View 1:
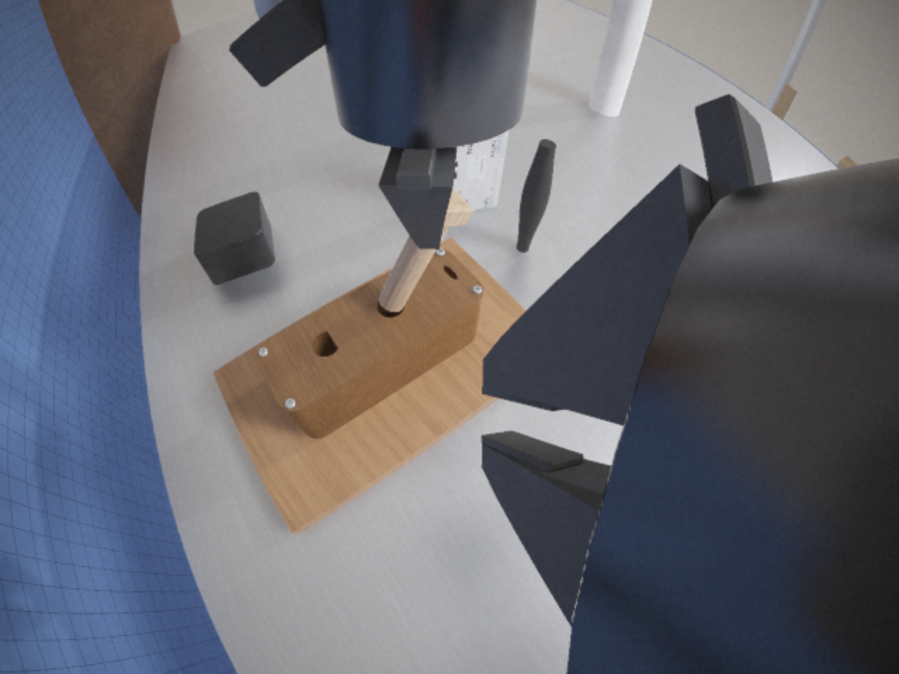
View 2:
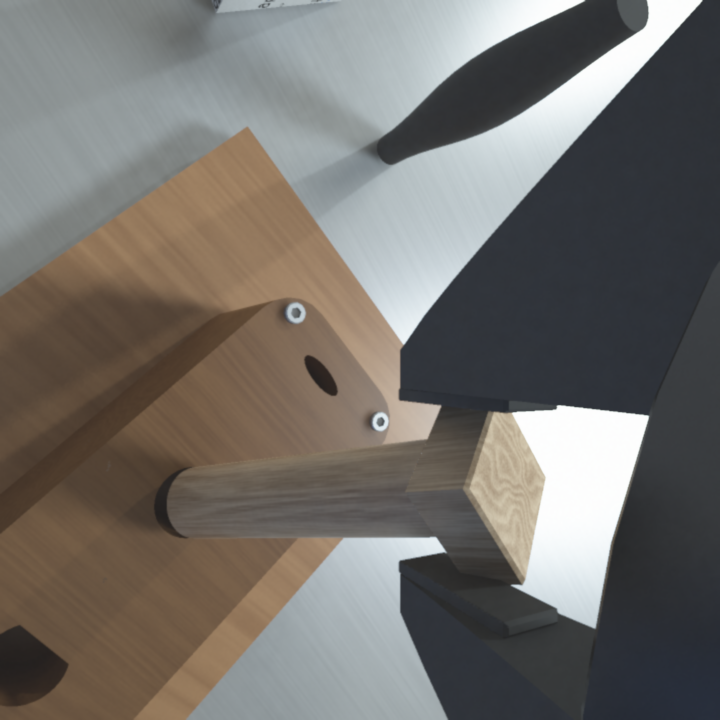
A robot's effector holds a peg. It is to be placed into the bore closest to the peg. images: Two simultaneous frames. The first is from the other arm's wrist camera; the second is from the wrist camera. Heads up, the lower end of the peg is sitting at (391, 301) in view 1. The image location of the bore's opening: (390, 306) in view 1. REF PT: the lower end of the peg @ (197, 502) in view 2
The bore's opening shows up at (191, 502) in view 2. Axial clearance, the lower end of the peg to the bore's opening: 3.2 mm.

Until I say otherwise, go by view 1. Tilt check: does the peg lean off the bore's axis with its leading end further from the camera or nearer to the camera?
nearer

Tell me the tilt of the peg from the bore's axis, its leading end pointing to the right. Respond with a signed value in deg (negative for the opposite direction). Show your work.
Leading end at (391, 301)
30 mm back along its center line: (412, 260)
If it were straight, that would be at (386, 263)
The difference has a component of 27.2 px to the right
At about 2.12 px/mm, that's 27.2 / 2.12 = 12.8 mm
Its tail end leans asin(12.8 / 30) = 25° that way, so its leading end points to the left
So: -25

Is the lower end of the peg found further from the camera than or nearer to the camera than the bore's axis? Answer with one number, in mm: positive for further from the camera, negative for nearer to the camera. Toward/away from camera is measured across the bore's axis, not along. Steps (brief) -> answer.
View 1: leading end at (391, 301), bore at (390, 306)
View 2: leading end at (197, 502), bore at (191, 502)
Let g be the gap along the axis, d the offset away from view 1's camera, and s the offset to the right in view 1
s ≈ 0.6 mm
In view 1 it looks 2.3 mm out along the axis: 0.58 g + 0.81 d = 2.3
In view 2 it looks 0.8 mm out along the axis: 0.32 g - 0.84 d + 0.45 s = 0.8
Solving: g = 3.2 mm, d = 0.6 mm
So: +0.6
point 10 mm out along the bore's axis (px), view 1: (389, 294)
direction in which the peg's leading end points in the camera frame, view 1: [-0.44, 0.60, 0.67]
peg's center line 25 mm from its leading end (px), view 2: (283, 496)
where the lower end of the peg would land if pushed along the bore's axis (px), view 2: (193, 498)
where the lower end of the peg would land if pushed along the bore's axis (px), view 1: (391, 305)

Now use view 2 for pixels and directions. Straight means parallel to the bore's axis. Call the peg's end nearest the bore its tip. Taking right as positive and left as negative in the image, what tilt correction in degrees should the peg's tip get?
23°

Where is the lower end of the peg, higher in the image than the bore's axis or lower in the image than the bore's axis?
higher

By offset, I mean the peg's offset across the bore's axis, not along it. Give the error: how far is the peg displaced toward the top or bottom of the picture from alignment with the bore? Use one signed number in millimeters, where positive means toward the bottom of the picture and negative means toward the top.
-0.7 mm

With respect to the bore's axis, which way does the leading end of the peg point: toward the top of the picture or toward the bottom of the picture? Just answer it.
down

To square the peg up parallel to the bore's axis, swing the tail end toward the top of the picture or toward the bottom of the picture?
down
